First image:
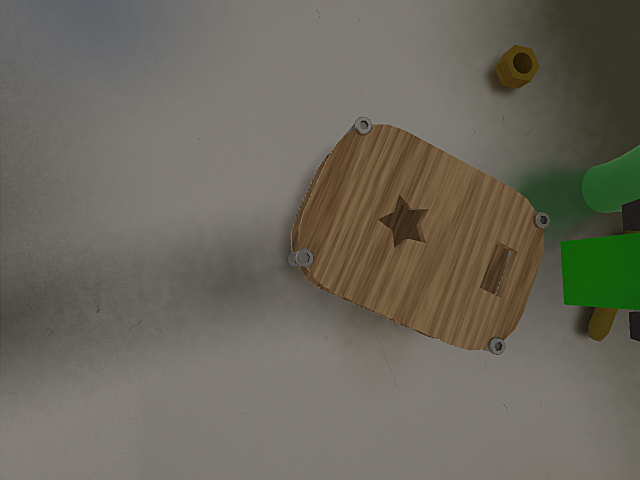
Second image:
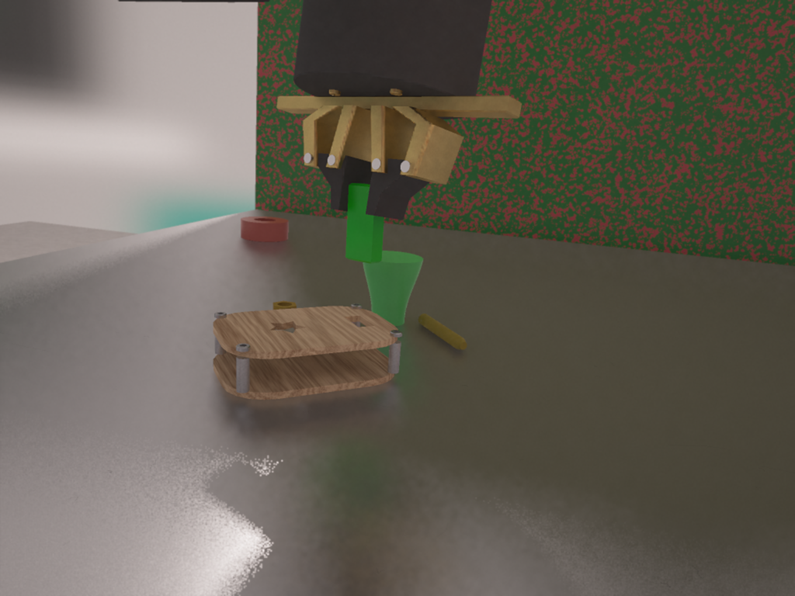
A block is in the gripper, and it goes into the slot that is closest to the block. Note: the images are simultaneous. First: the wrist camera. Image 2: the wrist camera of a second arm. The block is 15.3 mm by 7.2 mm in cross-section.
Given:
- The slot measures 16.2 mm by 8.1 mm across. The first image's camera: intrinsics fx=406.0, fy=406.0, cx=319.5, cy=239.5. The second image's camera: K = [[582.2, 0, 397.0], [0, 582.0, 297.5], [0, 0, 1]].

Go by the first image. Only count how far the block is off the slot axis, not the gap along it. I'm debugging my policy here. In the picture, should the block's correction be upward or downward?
Upward
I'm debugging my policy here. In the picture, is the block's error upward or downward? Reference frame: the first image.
Downward
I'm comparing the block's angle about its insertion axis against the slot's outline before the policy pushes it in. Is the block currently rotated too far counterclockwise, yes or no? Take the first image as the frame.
Yes.
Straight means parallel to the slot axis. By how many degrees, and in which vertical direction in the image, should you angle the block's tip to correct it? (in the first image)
2° up
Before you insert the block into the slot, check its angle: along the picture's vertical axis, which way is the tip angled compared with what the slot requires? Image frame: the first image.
Down
